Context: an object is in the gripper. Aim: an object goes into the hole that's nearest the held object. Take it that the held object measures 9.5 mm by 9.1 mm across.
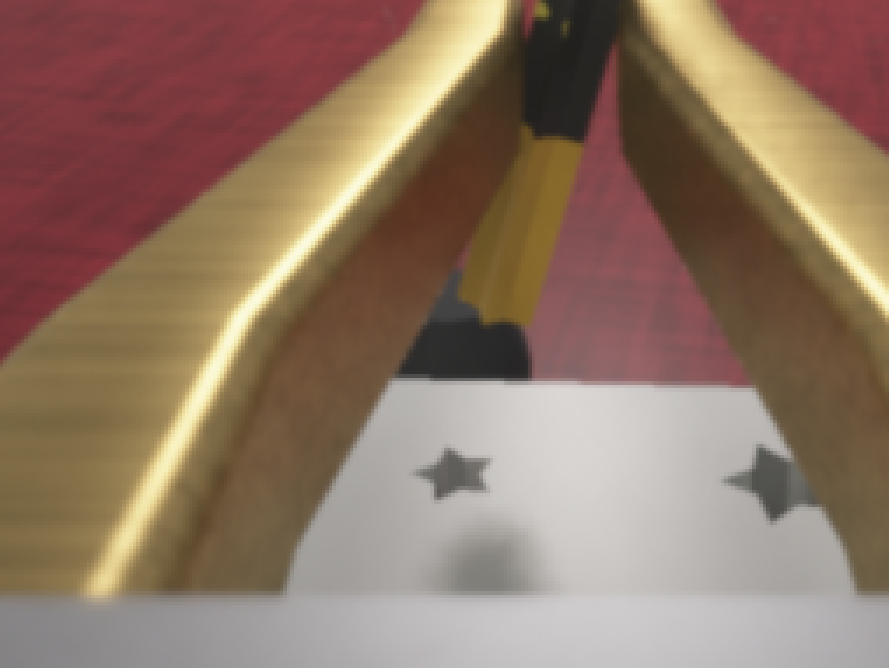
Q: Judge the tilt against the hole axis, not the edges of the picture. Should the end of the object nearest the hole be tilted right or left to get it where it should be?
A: right
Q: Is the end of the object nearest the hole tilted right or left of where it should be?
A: left
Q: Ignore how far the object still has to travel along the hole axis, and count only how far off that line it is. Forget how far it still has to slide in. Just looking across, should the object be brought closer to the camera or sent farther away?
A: closer
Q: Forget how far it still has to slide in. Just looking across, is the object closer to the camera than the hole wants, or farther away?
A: farther away
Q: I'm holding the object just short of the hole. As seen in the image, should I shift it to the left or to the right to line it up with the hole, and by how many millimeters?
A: To the left, 5.4 mm
